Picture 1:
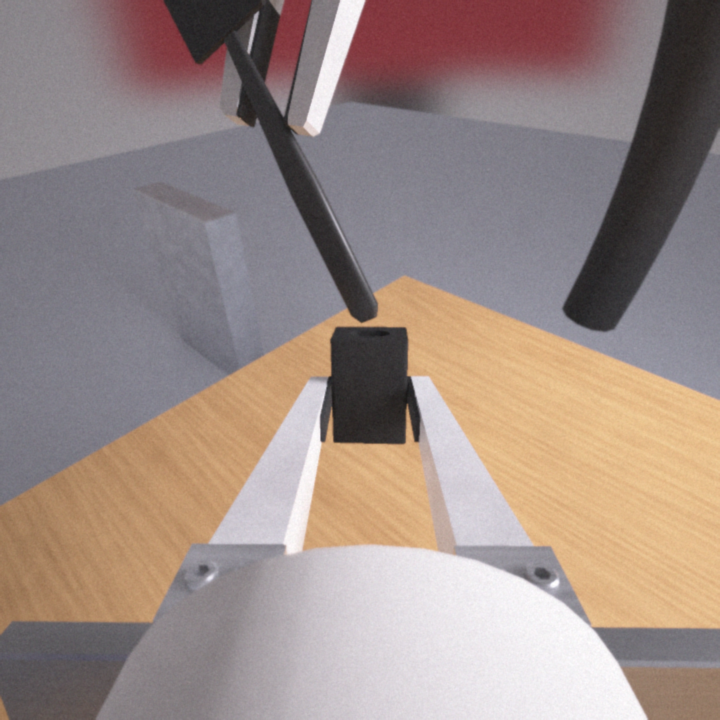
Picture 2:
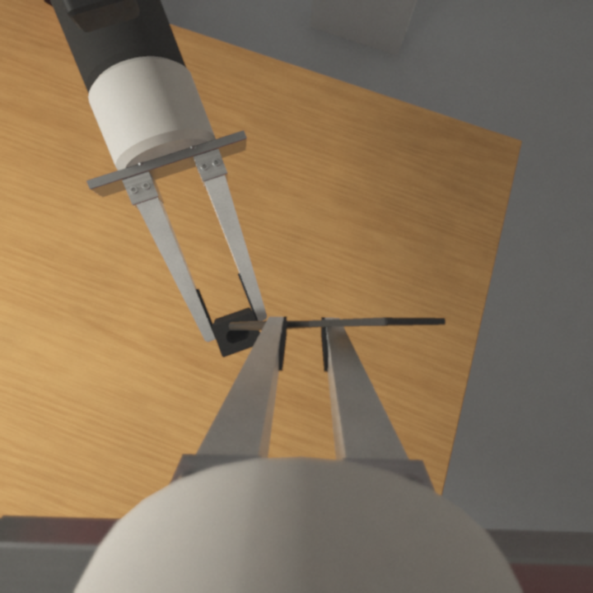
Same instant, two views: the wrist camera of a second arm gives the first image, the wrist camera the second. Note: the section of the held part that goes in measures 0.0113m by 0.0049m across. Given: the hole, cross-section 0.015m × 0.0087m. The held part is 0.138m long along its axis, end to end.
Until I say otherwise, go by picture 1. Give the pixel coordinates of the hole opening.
(370, 333)
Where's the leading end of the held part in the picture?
(369, 319)
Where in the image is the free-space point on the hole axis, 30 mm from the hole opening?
(370, 251)
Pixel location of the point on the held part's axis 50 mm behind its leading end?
(303, 185)
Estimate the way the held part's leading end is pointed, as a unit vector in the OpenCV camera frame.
[0.44, 0.87, 0.23]
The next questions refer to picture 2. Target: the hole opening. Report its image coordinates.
(237, 334)
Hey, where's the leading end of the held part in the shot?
(234, 326)
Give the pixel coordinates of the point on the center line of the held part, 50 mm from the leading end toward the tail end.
(276, 325)
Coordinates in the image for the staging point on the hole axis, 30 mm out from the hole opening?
(238, 343)
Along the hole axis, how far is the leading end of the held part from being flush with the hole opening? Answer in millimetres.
6.7 mm
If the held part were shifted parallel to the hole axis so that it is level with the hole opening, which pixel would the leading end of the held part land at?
(234, 324)
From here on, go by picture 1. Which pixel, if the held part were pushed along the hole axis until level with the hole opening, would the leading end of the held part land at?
(369, 338)
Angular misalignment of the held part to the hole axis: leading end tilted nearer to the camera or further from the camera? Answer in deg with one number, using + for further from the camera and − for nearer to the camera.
-2
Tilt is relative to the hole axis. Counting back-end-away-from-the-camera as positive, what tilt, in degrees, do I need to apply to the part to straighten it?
-2 degrees
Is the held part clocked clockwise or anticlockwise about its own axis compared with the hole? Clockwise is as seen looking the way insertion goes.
clockwise
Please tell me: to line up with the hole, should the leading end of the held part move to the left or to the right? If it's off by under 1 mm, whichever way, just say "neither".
neither
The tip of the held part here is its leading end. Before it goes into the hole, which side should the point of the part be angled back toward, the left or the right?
It should be angled back toward the left.
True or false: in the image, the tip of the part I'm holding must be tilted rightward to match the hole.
False
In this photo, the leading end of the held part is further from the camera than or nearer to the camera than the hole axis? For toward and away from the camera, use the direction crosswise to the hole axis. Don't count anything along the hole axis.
nearer
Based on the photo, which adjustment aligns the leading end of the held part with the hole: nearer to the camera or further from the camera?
further
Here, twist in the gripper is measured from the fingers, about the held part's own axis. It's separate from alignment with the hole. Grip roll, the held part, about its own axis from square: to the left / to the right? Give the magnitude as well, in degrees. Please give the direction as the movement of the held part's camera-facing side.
right, 2 degrees
